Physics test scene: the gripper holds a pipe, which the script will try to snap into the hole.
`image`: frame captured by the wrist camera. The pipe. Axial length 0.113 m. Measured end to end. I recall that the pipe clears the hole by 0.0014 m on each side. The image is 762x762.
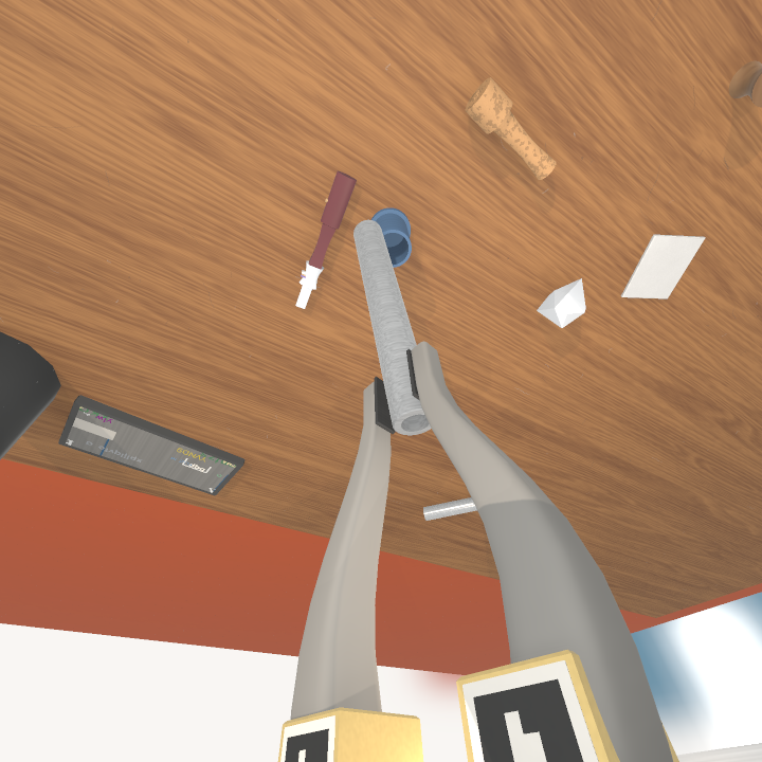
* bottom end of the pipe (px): [367, 233]
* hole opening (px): [392, 249]
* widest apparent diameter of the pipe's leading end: 29 px
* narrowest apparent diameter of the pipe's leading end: 27 px
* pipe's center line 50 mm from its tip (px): [383, 295]
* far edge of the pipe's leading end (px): [369, 246]
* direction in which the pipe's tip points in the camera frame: [-0.15, -0.76, 0.63]
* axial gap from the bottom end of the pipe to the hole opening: 2.8 mm
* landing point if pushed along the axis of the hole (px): [367, 231]
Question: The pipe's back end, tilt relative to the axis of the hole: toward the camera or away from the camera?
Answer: away
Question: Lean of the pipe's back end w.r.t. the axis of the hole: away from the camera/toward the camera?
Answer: away
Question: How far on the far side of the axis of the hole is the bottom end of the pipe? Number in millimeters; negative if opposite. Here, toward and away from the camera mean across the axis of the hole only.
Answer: -10.1
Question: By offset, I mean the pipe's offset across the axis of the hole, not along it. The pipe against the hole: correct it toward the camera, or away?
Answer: away
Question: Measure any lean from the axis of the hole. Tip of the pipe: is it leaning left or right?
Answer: Left.
